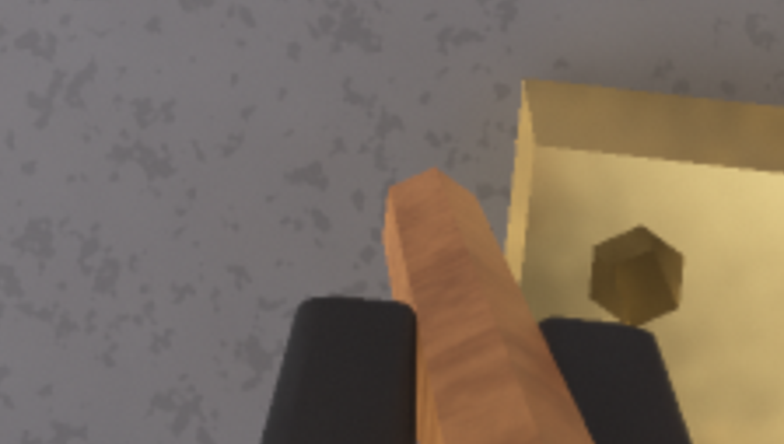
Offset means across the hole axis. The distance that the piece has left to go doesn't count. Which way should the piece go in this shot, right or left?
It should go right.
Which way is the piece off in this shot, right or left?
It's off to the left.
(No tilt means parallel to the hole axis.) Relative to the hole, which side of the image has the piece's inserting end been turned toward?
Left
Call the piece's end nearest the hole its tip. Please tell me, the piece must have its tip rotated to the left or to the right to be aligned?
To the right.
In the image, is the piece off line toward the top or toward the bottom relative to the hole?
Toward the top
